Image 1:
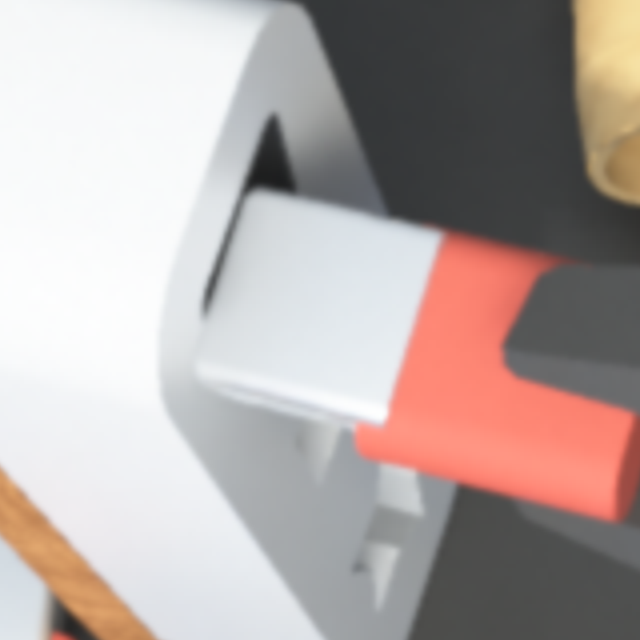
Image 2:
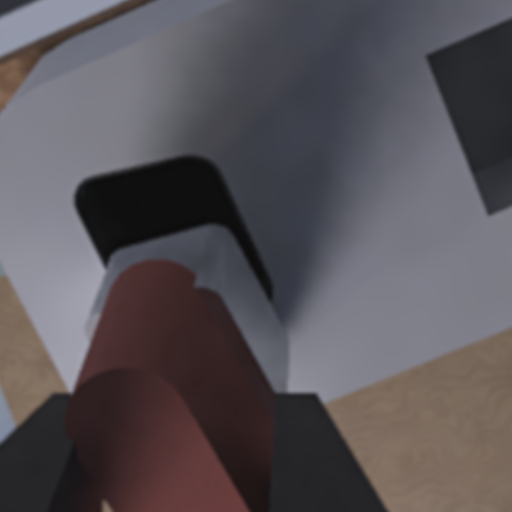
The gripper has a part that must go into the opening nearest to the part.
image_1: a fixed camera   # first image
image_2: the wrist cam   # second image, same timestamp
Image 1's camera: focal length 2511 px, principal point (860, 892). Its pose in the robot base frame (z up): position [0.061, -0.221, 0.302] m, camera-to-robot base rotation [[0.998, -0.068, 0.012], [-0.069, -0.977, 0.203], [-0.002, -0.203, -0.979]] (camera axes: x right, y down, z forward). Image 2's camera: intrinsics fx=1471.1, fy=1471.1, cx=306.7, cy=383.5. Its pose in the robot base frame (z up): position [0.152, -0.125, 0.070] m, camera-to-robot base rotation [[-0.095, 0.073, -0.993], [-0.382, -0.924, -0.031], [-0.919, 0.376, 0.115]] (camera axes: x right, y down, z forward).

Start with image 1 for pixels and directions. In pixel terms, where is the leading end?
(237, 302)

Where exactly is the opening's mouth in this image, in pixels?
(253, 242)

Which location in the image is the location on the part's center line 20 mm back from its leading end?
(448, 354)

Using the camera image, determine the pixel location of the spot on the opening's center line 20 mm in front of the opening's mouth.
(465, 298)

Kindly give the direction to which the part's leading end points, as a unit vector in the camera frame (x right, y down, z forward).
[-0.96, -0.26, 0.10]

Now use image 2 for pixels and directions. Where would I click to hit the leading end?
(206, 309)

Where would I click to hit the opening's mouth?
(179, 255)

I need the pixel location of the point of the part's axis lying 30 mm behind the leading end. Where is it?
(181, 445)

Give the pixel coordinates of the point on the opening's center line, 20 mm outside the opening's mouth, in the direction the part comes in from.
(169, 328)

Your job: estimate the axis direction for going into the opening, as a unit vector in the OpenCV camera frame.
[-0.04, -0.38, 0.92]

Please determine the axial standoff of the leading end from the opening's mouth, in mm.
0 mm

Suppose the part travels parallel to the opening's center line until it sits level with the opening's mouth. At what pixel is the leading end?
(206, 308)

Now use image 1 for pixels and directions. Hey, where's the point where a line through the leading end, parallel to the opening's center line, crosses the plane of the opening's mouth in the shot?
(233, 300)

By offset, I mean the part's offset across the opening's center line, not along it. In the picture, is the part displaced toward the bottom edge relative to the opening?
Yes

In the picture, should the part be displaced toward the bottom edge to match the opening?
No

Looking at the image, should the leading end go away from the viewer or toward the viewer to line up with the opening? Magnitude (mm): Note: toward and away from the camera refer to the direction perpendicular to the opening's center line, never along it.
away, 2 mm

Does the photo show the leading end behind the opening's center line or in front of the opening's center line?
in front

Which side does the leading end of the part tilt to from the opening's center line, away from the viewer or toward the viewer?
away

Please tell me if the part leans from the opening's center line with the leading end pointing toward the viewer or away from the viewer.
away

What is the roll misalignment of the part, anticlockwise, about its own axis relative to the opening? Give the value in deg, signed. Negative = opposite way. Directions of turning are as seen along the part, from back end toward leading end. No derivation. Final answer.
3.8

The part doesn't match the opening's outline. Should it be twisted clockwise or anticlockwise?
clockwise

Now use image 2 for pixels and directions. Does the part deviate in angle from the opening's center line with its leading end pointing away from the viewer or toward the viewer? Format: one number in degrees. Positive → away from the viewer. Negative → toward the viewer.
-1.2

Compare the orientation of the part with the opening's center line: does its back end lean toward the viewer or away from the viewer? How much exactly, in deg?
away, 1.2 degrees
